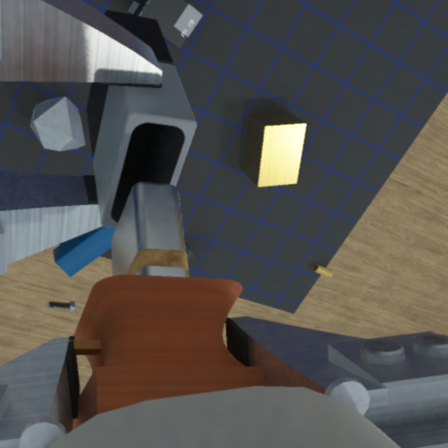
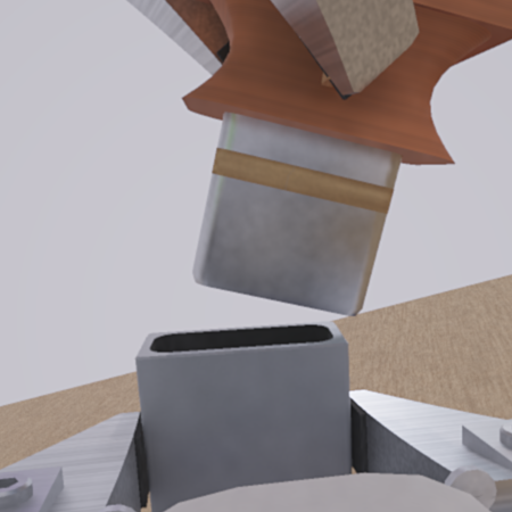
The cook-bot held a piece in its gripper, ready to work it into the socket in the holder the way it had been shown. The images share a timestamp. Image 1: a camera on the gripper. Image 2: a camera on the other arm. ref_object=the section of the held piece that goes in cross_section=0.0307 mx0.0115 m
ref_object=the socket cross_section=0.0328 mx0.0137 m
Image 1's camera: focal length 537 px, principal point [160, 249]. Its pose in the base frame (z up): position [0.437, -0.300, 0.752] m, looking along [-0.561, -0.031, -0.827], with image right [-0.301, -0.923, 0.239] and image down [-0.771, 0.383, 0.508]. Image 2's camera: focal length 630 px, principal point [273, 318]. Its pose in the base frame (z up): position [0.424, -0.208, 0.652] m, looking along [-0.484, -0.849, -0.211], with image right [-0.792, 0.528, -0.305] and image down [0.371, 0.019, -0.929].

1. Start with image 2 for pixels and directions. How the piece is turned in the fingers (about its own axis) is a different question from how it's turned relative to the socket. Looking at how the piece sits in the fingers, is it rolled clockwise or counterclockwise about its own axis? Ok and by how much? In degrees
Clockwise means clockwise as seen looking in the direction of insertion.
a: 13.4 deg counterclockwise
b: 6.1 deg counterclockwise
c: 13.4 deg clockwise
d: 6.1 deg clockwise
c
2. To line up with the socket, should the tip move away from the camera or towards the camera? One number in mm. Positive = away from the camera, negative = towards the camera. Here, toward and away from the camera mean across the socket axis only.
0.3
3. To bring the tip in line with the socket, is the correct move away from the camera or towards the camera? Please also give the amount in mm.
Away, 0.3 mm
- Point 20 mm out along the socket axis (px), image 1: [158, 230]
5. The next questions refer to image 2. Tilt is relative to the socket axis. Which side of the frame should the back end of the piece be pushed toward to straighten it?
Left
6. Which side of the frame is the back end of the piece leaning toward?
Right
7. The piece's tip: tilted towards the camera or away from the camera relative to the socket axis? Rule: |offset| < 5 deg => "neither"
neither
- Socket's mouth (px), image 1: [146, 178]
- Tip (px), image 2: [275, 295]
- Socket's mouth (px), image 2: [241, 337]
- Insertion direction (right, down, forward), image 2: [0.05, 0.97, 0.22]
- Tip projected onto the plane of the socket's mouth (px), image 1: [138, 197]
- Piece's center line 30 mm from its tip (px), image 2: [314, 125]
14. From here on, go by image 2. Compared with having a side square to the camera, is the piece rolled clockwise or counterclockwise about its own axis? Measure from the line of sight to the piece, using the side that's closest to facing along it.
Counterclockwise
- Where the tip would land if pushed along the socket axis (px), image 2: [277, 335]
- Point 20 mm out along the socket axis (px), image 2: [234, 227]
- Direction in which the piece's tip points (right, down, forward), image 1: [-0.08, -0.87, 0.48]
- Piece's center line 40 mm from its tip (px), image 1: [154, 367]
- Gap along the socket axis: 7.5 mm
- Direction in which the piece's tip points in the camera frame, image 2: [-0.22, 0.95, 0.21]
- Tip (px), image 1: [142, 215]
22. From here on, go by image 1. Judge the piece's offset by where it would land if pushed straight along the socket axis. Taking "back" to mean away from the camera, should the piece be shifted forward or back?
forward
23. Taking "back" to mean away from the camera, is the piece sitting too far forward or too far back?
too far back
